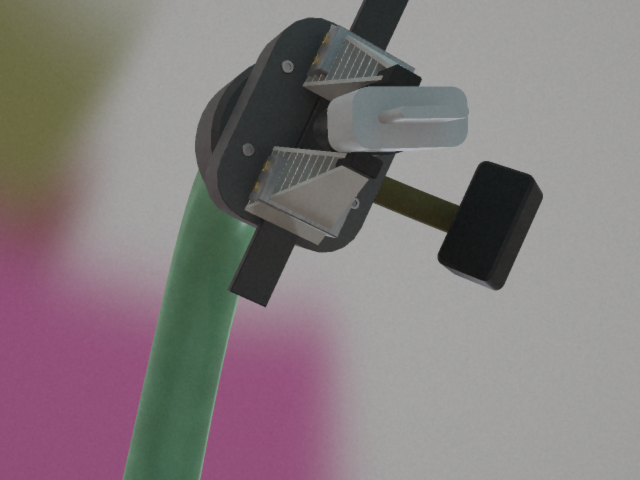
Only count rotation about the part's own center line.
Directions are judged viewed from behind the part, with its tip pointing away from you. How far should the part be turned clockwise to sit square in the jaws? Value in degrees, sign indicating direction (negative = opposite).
-28
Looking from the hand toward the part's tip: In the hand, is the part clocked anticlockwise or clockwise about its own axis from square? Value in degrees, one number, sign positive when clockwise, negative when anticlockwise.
28
